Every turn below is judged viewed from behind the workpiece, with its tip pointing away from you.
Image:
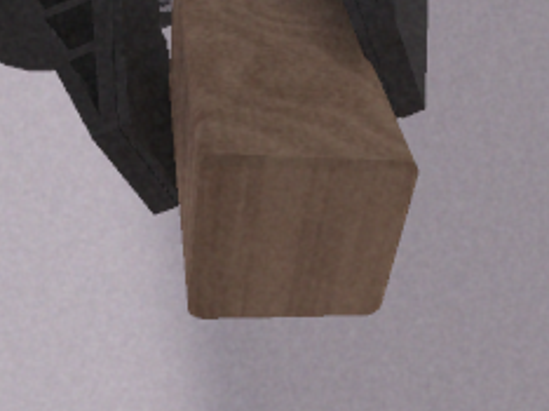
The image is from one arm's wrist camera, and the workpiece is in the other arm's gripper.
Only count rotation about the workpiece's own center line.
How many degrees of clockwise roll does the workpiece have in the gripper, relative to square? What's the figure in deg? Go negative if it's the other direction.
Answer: -30
